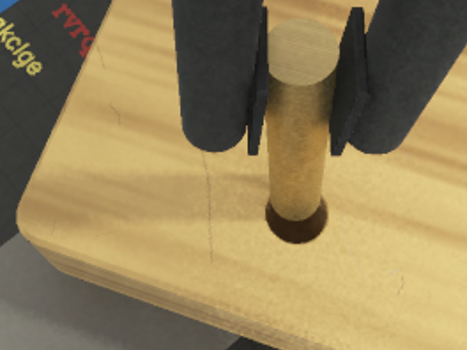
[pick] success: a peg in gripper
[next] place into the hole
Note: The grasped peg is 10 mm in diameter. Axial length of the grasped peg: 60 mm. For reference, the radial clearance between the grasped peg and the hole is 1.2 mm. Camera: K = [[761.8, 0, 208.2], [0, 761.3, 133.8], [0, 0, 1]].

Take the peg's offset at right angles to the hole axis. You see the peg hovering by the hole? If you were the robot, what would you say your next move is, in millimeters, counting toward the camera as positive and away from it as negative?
+3.1 mm

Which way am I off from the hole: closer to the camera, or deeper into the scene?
Deeper into the scene.

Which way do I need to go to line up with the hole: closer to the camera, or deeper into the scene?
Closer to the camera.

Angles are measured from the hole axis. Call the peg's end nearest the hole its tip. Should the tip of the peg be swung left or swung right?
It should be swung left.

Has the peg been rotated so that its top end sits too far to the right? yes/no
no

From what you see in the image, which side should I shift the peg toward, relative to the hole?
The right
